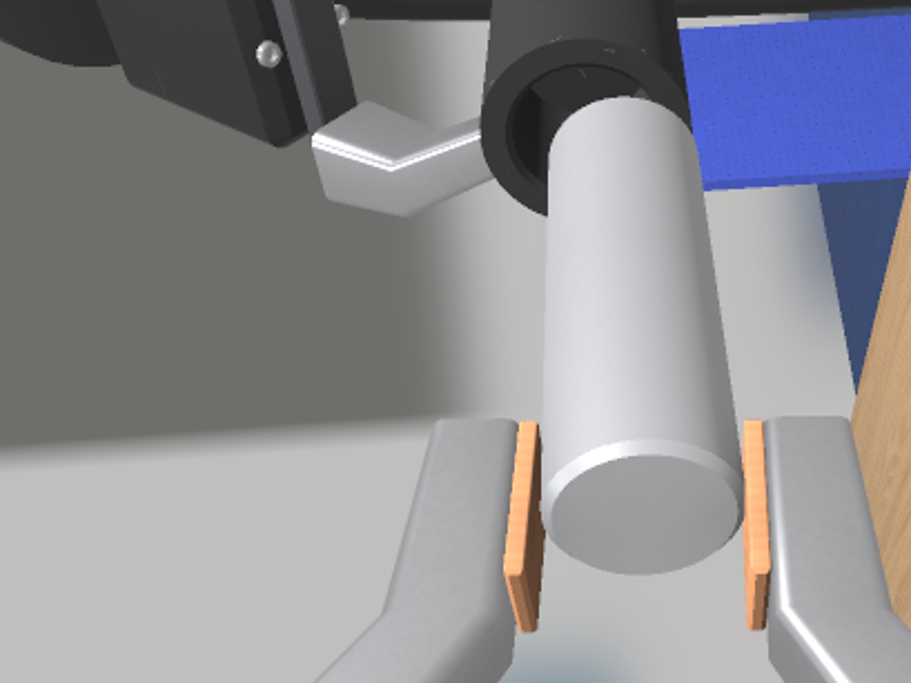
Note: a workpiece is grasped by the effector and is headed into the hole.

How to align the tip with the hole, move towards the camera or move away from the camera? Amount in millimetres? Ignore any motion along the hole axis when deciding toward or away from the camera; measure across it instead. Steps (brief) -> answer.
Tip at x=623, y=159, hole at x=586, y=137
Gap along the axis ≈ 6.9 mm
Pushed straight in, it lands at x=622, y=134
Its miss has a component of 2.0 px towards the camera
Scale that way ≈ 5.84 px/mm
Offset = 2.0 / 5.84 = 0.3 mm
=> away, 0.3 mm
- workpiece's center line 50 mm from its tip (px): x=638, y=400
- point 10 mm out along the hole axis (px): x=587, y=174
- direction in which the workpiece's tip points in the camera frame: [-0.07, -0.70, 0.71]
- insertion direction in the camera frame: [-0.07, -0.70, 0.71]
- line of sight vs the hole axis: 32°
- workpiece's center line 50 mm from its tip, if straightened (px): x=638, y=400
